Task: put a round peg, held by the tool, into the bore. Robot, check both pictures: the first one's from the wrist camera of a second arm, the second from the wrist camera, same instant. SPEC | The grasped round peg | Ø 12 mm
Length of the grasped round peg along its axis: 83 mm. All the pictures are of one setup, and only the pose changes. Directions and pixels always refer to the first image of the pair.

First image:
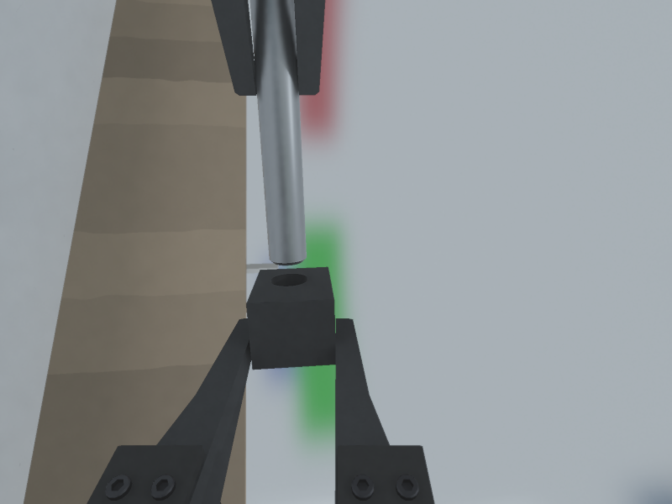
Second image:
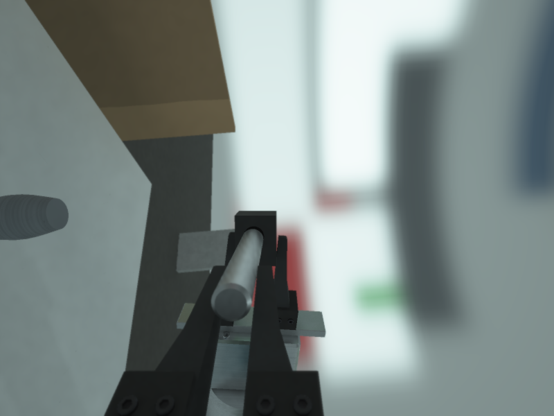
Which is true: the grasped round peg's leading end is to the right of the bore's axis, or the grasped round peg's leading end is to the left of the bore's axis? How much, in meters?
0.0000 m
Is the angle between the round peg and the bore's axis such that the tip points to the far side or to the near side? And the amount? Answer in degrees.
0 deg
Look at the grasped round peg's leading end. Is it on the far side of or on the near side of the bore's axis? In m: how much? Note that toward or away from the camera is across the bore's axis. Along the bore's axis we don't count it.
0.0000 m
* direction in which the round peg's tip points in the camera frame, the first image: [0.02, 0.96, 0.28]

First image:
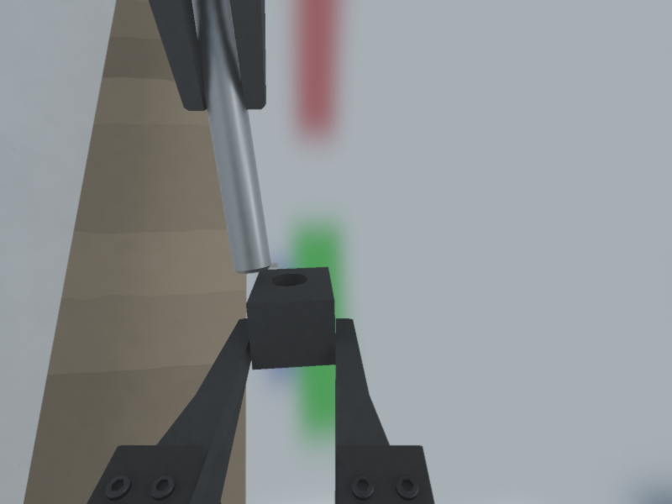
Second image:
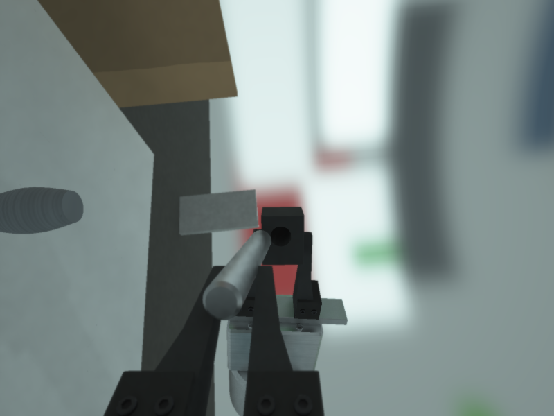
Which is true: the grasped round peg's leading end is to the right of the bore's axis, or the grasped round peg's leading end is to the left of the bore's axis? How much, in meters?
left, 0.0113 m
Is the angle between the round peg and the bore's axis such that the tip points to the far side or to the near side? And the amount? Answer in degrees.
near side, 9 deg
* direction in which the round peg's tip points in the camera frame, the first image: [0.12, 0.98, 0.14]

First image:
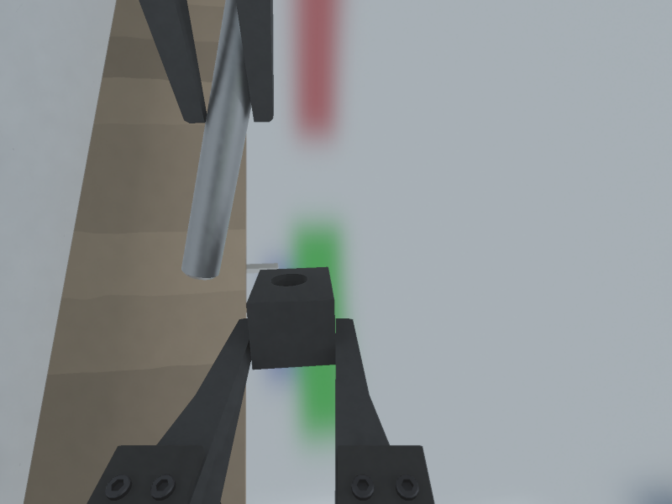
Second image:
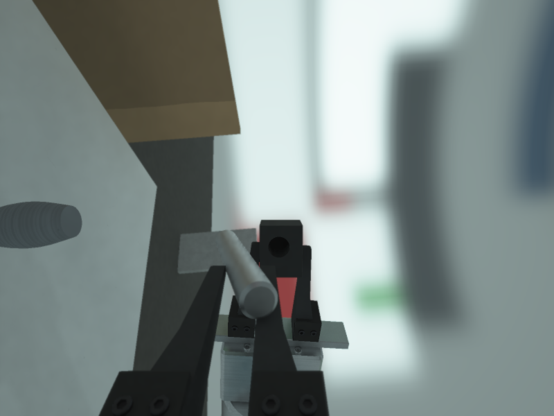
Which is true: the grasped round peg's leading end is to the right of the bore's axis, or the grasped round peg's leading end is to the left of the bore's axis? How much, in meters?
left, 0.0283 m
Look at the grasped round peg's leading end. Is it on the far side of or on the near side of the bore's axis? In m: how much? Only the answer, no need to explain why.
far side, 0.0103 m
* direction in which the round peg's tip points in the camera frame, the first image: [-0.26, 0.93, 0.25]

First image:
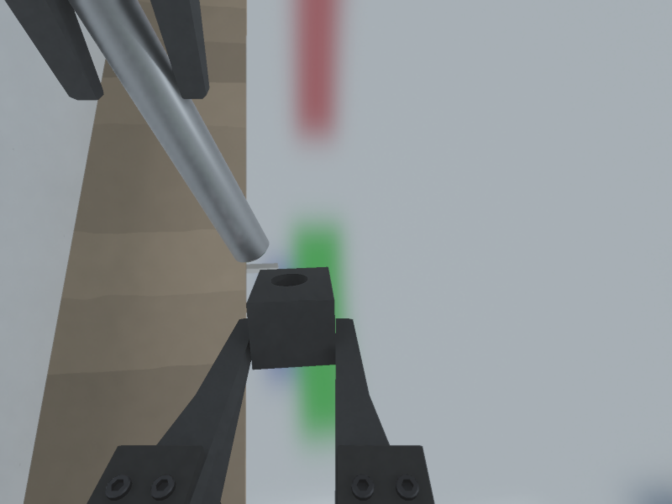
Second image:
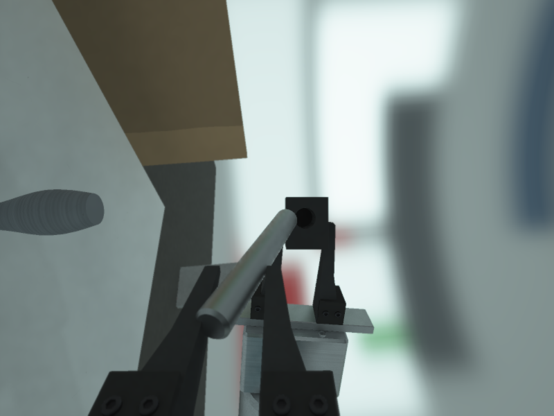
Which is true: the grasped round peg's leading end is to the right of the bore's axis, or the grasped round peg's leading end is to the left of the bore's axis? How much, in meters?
left, 0.0107 m
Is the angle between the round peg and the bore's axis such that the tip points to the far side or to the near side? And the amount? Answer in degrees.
far side, 20 deg
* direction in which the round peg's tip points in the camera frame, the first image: [0.30, 0.73, 0.61]
